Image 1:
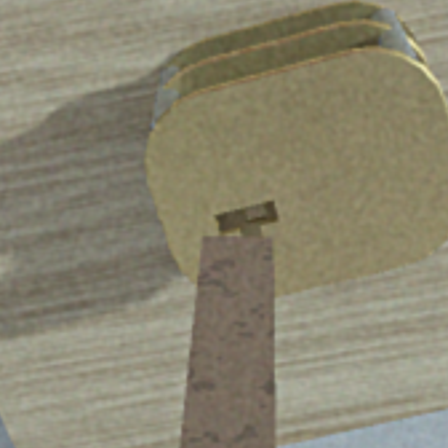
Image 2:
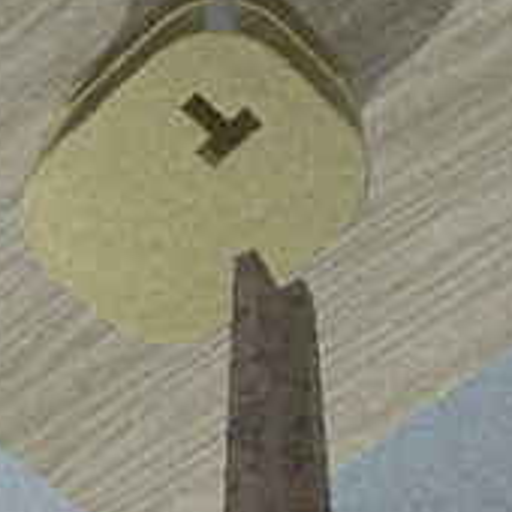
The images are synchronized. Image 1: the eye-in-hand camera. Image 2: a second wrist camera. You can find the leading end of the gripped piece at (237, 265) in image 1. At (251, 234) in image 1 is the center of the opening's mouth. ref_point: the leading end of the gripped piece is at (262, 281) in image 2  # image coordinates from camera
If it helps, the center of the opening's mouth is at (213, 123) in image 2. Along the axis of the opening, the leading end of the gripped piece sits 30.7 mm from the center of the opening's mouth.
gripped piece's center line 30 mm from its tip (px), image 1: (231, 396)
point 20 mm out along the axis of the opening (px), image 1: (253, 293)
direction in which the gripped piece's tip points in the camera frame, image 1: [0.04, -0.46, 0.89]
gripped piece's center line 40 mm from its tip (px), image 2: (263, 477)
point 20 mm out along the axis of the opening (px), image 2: (207, 185)
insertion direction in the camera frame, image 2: [0.01, -0.43, 0.90]
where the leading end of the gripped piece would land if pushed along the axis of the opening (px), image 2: (263, 174)
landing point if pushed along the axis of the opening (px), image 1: (236, 176)
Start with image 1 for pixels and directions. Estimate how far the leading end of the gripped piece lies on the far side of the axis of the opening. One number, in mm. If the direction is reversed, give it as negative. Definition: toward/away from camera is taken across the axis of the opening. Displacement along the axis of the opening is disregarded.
-11.1
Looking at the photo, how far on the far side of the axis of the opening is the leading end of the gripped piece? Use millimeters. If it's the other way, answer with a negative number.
-11.1
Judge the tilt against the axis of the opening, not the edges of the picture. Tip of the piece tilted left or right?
Right
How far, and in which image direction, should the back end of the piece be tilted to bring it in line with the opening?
2° to the right
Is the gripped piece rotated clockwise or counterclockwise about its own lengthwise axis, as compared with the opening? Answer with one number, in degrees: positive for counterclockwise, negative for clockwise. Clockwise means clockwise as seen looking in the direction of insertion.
-17
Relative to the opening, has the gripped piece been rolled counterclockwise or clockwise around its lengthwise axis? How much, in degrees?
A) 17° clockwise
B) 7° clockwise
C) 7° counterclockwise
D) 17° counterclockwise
A
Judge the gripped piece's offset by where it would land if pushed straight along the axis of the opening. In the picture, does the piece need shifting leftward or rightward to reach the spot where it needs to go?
It needs shifting rightward.
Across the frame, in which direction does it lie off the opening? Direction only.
left
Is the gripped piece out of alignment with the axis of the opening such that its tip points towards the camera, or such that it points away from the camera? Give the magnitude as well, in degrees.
towards, 2°
